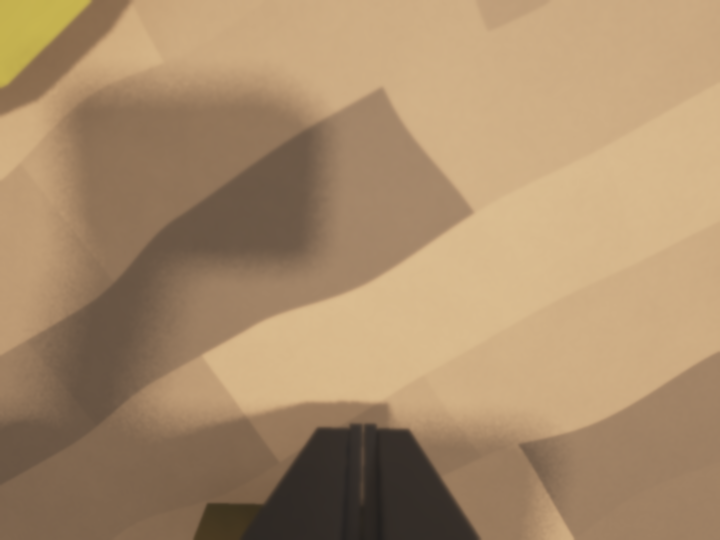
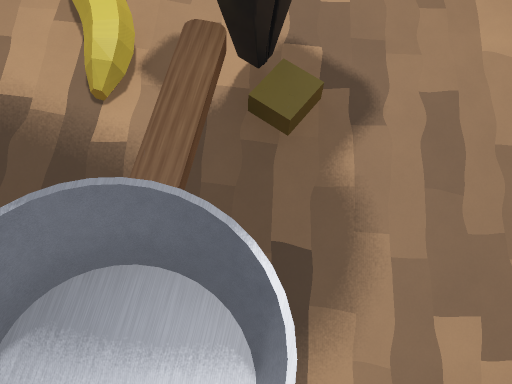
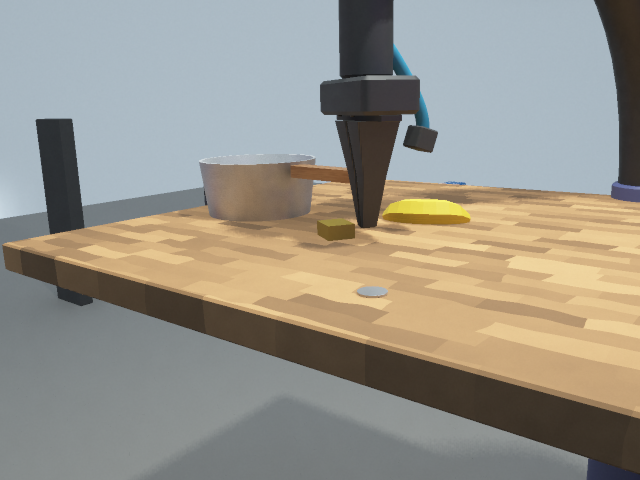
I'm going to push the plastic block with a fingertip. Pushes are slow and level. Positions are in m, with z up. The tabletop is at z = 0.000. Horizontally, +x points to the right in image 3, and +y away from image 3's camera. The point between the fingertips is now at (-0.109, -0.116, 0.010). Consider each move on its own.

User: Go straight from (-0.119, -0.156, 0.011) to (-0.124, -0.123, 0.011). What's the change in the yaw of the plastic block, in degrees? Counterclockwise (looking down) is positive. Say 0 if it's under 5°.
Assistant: 16

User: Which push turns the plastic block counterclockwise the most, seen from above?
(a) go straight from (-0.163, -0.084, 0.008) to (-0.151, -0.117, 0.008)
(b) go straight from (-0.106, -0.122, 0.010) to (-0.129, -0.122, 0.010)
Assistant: (a)

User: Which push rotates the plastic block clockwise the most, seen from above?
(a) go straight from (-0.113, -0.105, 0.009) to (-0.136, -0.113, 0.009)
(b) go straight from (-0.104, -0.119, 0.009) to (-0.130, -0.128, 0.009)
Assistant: (b)
